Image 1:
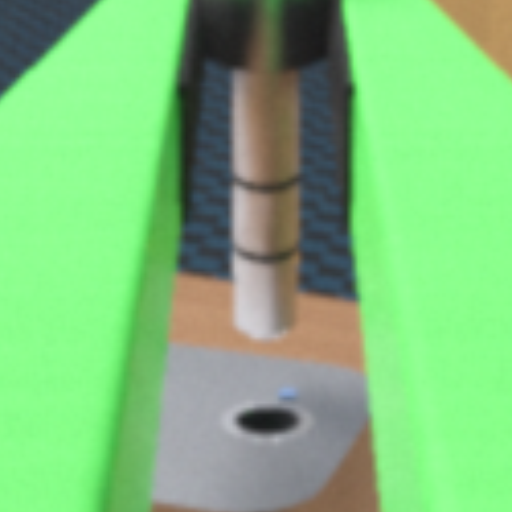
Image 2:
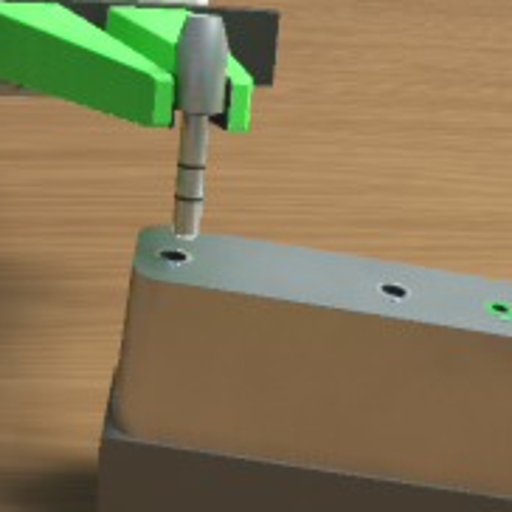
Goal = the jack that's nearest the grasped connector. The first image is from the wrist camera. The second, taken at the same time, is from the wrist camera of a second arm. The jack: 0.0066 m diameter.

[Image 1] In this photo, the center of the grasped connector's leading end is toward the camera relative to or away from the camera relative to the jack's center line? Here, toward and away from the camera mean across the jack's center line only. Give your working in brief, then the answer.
Image 1: tip at (266, 328), jack at (267, 420)
Image 2: tip at (184, 236), jack at (173, 255)
Let g be the gap along the axis, d the offset away from image 1's camera, and s the offset to the right in image 1
s ≈ -0.1 mm
In image 1 it looks 9.0 mm out along the axis: 0.91 g + 0.42 d = 9.0
In image 2 it looks 4.8 mm out along the axis: 0.92 g - 0.37 d - 0.13 s = 4.8
Solving: g = 7.4 mm, d = 5.4 mm
=> away

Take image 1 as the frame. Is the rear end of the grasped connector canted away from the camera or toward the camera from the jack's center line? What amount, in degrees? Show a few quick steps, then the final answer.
If it were straight, the grasped connector would be seen about 68° from end-on
It's seen about 60° from end-on
Its rear end leans 68 - 60 = 8° toward the camera, so its tip points away from the camera
=> 8 deg toward
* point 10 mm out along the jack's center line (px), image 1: (266, 324)
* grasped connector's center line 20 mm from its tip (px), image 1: (266, 145)
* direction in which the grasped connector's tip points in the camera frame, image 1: [0.00, 0.94, 0.33]
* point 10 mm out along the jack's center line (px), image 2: (179, 216)
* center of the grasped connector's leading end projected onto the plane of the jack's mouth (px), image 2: (180, 265)
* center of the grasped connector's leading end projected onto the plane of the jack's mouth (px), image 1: (266, 397)

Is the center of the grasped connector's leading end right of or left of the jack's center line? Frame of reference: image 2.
right

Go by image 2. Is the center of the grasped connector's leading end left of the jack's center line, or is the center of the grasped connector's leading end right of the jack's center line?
right
